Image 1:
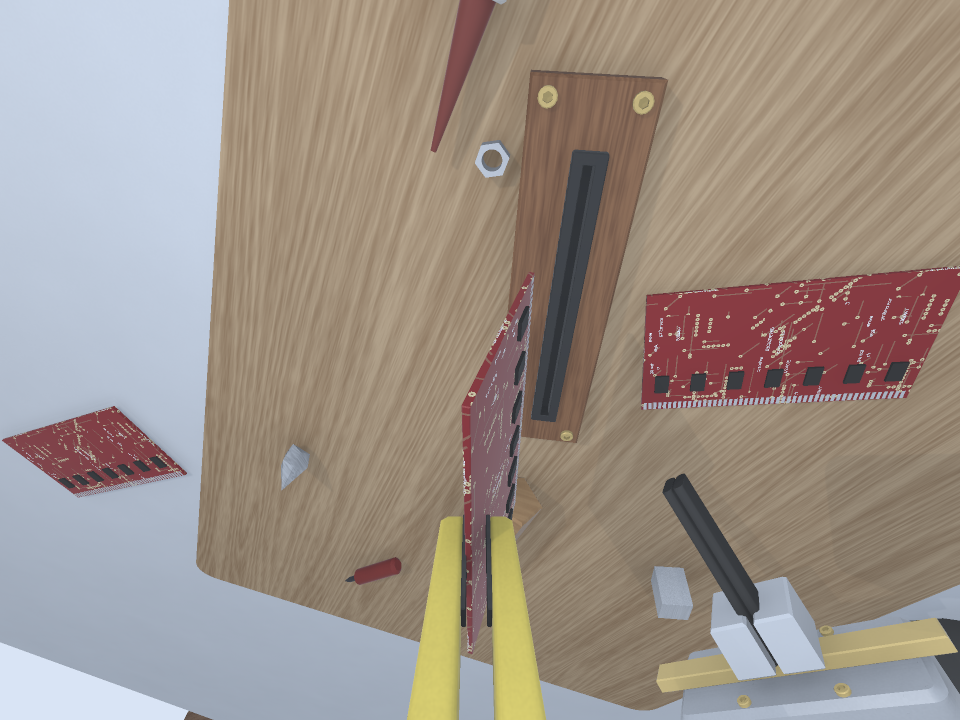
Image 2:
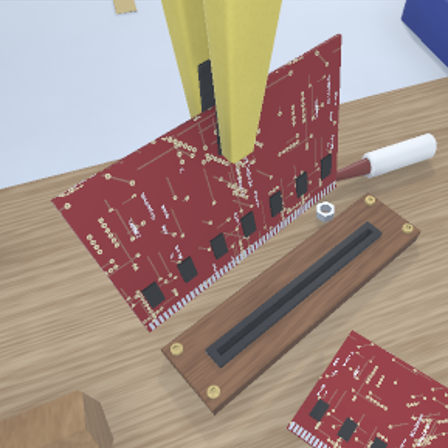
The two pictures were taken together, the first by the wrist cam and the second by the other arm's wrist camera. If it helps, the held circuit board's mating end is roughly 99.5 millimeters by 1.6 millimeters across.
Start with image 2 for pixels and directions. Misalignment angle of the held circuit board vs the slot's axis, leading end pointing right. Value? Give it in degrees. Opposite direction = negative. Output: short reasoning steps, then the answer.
Leading end at x=252, y=251
30 mm back along its center line: x=237, y=186
If it were straight, that would be at x=248, y=194
The difference has a component of 11.8 px left
At about 3.09 px/mm, that's 11.8 / 3.09 = 3.8 mm
Its rear end leans asin(3.8 / 30) = 7° that way, so its leading end points right
So: 7
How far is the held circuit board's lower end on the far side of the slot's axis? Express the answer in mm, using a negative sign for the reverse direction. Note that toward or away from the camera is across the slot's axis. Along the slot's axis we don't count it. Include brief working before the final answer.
Image 2: leading end at x=252, y=251, slot at x=301, y=286
Image 1: leading end at x=520, y=410, slot at x=562, y=314
Let g be the gap along the axis, d the offset away from image 2's camera, and s the offset to the right in image 2
s ≈ -22.0 mm
In image 2 it looks 10.7 mm out along the axis: 0.52 g + 0.85 d + 0.1 s = 10.7
In image 1 it looks 30.7 mm out along the axis: 0.5 g - 0.72 d - 0.47 s = 30.7
Solving: g = 33.3 mm, d = -5.2 mm
So: -5.2
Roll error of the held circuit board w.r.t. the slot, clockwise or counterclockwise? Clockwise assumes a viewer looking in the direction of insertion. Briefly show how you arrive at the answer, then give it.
Across its leading end, its midline runs from x=154, y=327 to x=330, y=189
Matched to the slot, that would run from x=151, y=324 to x=334, y=191
So it's rolled about 2° counterclockwise
So: counterclockwise
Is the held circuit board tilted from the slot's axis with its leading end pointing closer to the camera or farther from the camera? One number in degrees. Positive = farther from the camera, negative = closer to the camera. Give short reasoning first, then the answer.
If it were straight, the held circuit board would be seen about 37° from end-on
It's seen about 45° from end-on
Its rear end leans 45 - 37 = 8° farther from the camera, so its leading end points closer to the camera
So: -8
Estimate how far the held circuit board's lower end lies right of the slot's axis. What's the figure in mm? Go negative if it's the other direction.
-22.0
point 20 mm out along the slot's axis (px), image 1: x=564, y=344
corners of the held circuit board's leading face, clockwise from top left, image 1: x=528, y=280, x=534, y=281, x=515, y=499, x=511, y=498
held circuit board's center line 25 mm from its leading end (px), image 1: x=501, y=466
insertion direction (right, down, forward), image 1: [0.12, -0.59, 0.80]
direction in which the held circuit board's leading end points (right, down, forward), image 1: [0.30, -0.56, 0.77]
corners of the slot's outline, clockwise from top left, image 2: x=217, y=348, x=367, y=229, x=372, y=233, x=222, y=354
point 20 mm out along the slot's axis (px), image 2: x=305, y=261
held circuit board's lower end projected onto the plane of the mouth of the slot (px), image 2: x=254, y=293
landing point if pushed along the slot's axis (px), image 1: x=524, y=353
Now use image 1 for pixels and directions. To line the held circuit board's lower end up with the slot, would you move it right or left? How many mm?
14.2 mm right
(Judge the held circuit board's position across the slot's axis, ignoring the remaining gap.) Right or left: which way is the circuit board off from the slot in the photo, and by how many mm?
Left, 14.2 mm
